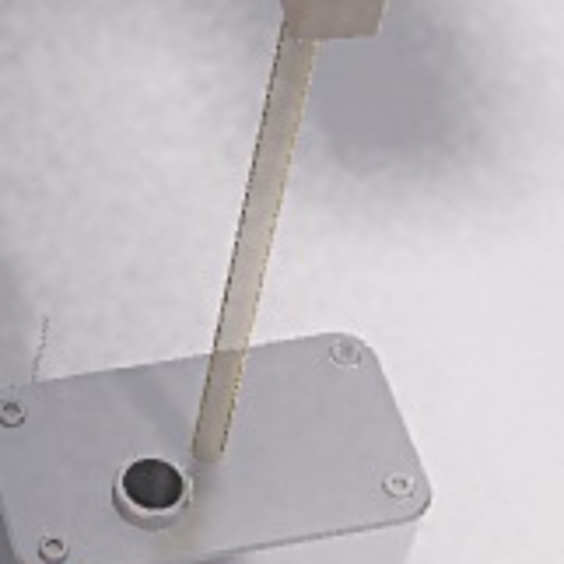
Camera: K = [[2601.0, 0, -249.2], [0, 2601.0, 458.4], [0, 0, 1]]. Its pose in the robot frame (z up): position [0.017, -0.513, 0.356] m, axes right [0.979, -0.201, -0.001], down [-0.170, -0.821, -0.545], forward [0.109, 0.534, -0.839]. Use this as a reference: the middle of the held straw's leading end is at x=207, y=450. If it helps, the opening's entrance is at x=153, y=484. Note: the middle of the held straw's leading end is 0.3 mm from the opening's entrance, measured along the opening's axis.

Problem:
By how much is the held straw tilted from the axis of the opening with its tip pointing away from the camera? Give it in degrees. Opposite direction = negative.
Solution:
-4

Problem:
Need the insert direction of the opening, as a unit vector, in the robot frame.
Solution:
[0.00, 0.00, -1.00]

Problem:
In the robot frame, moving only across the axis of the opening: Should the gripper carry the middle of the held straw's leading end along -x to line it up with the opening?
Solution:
Yes

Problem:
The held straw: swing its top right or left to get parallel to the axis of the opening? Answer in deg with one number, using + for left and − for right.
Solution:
-1

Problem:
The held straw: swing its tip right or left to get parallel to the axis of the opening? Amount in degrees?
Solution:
1° left

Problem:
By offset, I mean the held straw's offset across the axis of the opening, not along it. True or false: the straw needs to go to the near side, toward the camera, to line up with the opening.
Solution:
True

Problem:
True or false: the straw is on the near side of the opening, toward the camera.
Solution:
False

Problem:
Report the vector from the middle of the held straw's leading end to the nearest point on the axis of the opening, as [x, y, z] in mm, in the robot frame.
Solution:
[-9.3, -3.8, 0.0]

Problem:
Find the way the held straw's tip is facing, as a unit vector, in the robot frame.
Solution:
[-0.01, -0.07, -1.00]
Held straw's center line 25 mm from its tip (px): x=231, y=342
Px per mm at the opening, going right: 6.9
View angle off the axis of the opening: 33°
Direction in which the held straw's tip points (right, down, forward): [0.01, 0.60, 0.80]
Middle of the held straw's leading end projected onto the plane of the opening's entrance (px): x=207, y=451
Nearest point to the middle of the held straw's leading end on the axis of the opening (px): x=153, y=483
